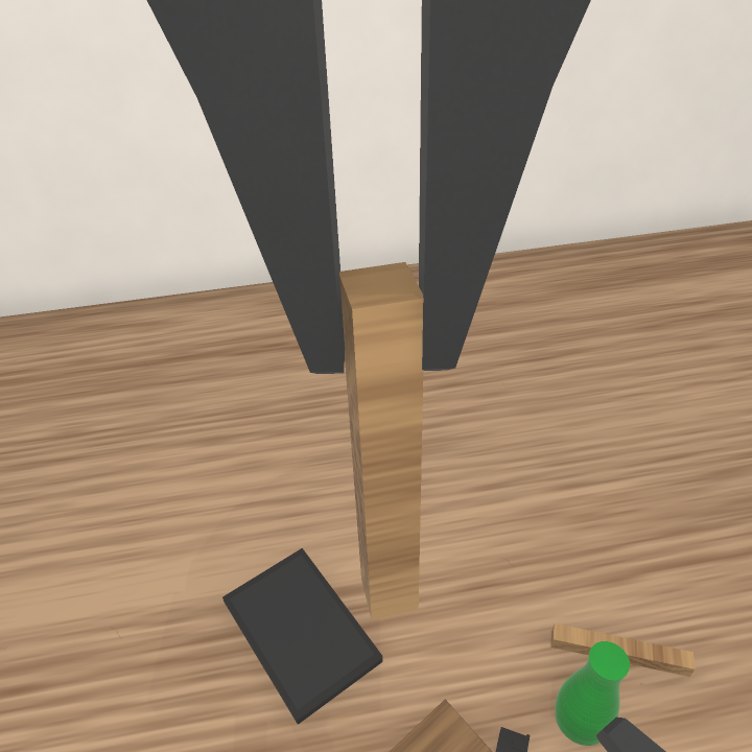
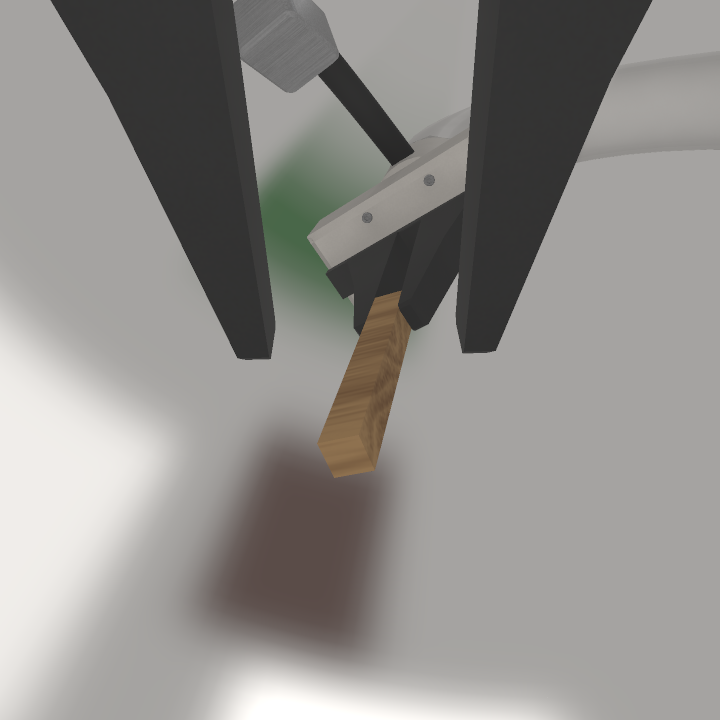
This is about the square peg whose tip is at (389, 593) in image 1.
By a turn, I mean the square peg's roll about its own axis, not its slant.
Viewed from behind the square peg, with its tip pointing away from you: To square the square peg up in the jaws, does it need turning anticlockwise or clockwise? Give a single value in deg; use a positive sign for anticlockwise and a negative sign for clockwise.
-13
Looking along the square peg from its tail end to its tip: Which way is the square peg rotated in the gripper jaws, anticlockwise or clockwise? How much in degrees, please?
anticlockwise, 13°
